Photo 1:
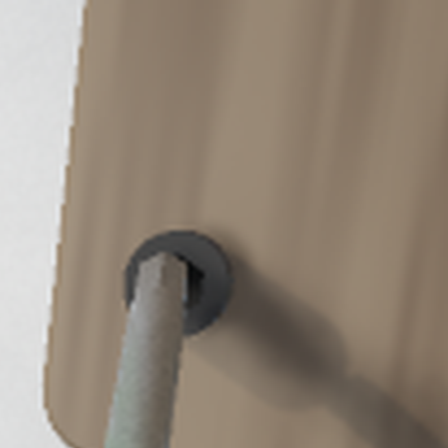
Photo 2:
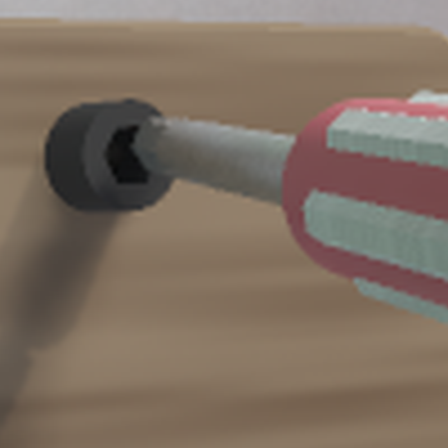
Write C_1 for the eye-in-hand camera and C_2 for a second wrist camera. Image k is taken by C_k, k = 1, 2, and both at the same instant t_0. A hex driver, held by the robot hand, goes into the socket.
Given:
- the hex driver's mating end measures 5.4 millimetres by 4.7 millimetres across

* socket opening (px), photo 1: [175, 285]
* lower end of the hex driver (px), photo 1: [163, 276]
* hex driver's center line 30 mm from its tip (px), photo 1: [144, 398]
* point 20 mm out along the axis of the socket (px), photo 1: [153, 292]
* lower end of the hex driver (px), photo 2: [158, 144]
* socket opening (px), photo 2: [131, 155]
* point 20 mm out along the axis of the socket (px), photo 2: [251, 147]
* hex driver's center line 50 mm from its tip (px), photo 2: [325, 179]
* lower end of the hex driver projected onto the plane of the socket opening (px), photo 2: [138, 145]
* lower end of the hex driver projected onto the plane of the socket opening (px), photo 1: [167, 275]
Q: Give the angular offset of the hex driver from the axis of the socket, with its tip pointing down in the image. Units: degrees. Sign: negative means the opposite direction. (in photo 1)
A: -18.6
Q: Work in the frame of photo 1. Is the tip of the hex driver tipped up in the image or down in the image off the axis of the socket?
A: up
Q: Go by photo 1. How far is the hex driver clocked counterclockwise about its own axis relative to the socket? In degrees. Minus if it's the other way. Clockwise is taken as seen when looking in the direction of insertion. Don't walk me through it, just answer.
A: +4.3
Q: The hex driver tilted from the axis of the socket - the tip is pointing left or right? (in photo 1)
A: left
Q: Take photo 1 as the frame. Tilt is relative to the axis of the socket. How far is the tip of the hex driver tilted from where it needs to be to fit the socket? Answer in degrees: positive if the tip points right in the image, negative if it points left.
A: -2.8°
